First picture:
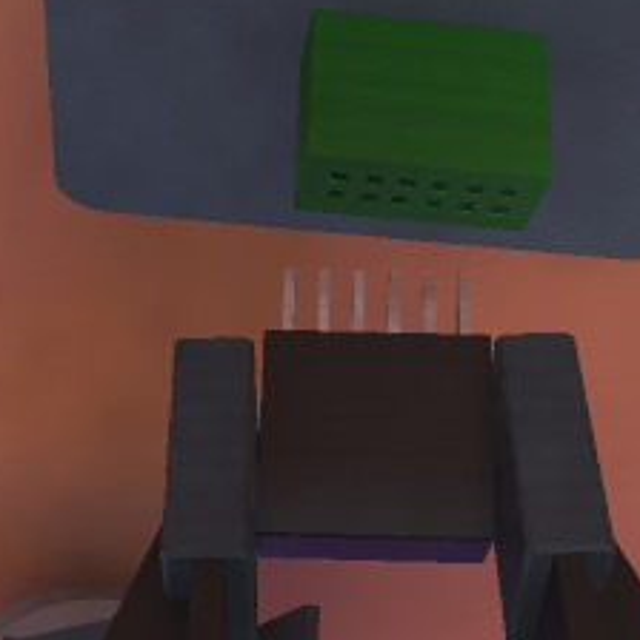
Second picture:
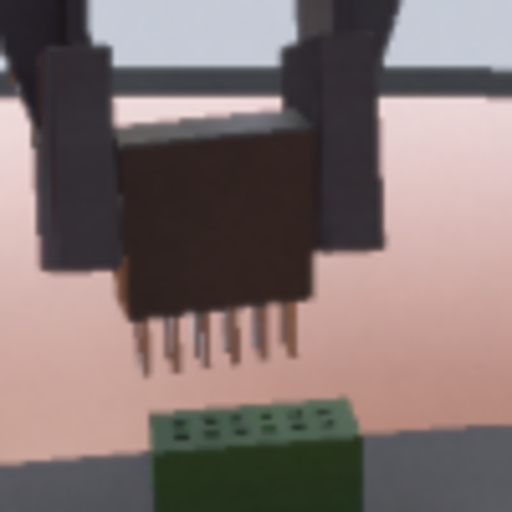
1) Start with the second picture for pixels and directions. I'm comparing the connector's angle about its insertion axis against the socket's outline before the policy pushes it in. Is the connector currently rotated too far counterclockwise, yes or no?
Yes.

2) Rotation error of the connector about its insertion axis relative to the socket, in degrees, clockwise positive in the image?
-8

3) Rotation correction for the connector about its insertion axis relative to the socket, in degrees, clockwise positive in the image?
+8

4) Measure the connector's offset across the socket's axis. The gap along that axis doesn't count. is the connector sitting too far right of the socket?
no

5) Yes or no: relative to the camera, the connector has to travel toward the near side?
No

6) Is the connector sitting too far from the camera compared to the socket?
No
